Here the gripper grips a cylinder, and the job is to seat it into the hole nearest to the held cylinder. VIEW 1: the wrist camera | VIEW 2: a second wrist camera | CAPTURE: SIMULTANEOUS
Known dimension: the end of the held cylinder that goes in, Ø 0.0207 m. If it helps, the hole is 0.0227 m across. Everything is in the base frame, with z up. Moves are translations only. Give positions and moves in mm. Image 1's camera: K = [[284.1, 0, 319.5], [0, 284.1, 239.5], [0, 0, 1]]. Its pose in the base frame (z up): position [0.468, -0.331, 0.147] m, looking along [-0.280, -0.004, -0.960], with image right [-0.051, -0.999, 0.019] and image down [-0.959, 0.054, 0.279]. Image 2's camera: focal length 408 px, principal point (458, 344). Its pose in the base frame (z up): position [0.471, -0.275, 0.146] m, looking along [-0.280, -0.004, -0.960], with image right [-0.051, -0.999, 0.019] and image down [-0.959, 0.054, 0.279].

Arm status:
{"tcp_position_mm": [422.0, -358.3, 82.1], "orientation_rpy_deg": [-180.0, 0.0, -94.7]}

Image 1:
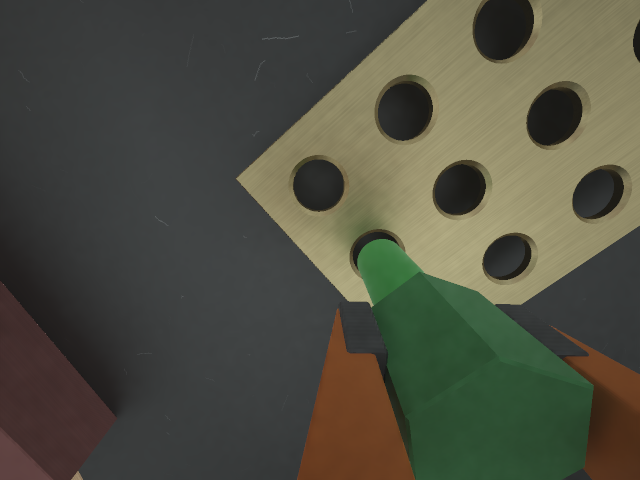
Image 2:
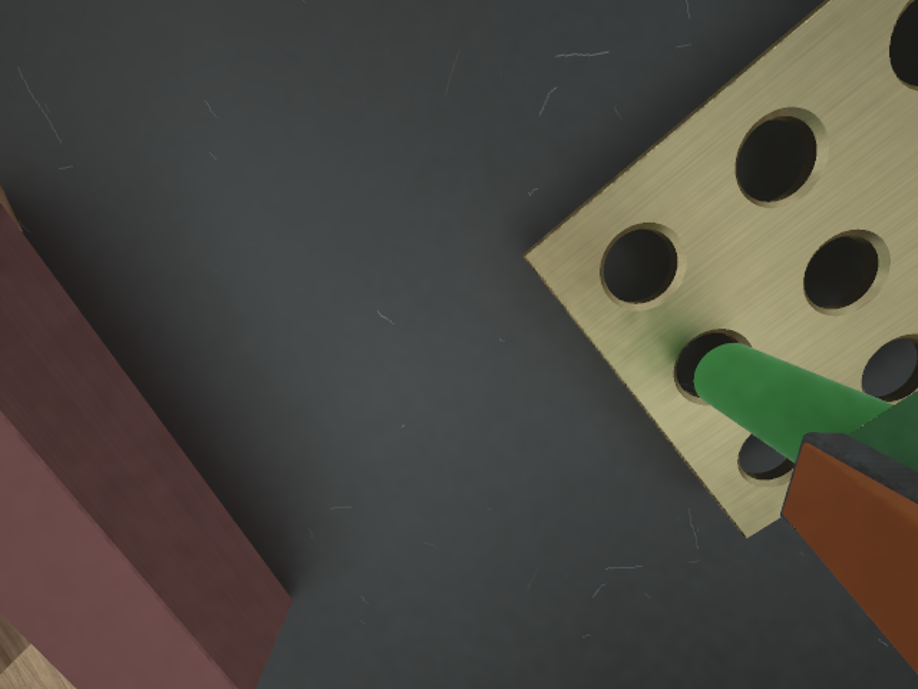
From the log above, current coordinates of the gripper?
[422.0, -358.3, 82.1]
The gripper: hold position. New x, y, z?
[422.0, -358.3, 82.1]
